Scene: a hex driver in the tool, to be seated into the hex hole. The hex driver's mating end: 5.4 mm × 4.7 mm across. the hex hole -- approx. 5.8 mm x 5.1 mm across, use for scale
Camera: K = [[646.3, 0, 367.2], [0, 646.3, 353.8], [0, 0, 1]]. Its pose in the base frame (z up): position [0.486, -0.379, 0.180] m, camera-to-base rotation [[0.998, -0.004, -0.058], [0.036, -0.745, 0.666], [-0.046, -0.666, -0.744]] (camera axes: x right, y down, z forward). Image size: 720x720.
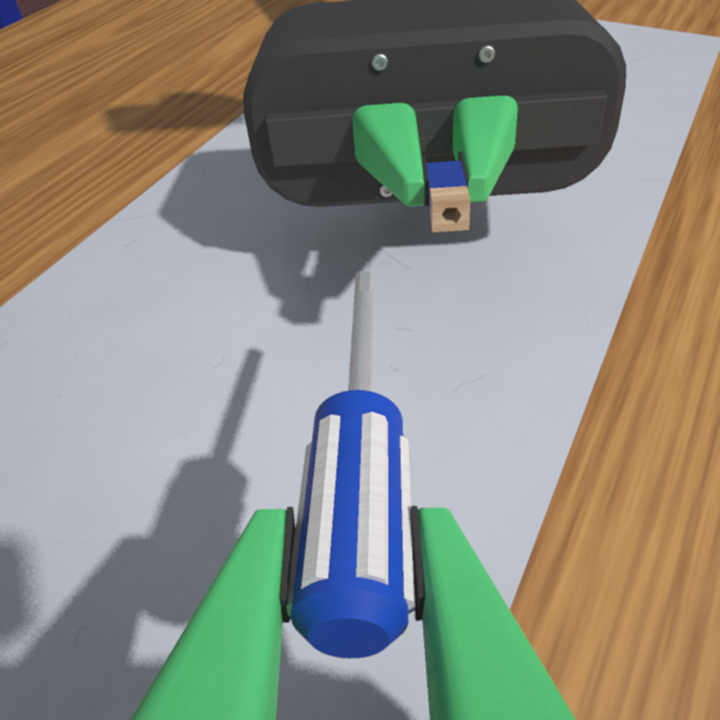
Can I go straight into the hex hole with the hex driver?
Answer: Not yet. Turn the hex driver 5° counterclockwise, as seen from its rear end. Shift the hex driver 25 mm right and 12 mm closer to the camera. Then slide it straight in.
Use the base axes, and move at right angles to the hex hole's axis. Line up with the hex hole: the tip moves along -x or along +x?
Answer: +x
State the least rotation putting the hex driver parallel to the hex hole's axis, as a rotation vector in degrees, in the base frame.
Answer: [2, 0, 1]
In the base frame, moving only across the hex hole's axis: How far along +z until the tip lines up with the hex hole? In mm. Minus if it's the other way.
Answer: +14
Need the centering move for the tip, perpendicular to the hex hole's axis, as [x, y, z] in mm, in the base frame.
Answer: [23.8, 2.7, 13.8]
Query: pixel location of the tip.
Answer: (365, 277)
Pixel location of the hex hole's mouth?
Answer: (450, 215)
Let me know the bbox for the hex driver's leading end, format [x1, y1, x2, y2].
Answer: [355, 270, 374, 285]
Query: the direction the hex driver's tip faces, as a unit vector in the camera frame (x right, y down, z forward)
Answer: [0.02, -0.63, 0.77]
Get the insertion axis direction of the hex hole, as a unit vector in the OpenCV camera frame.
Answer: [0.00, -0.66, 0.75]
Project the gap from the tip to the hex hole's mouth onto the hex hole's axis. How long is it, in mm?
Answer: 7 mm
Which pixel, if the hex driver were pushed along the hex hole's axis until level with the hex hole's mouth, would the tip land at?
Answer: (365, 263)
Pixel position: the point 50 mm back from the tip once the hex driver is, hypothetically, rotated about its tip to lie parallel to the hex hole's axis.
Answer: (364, 407)
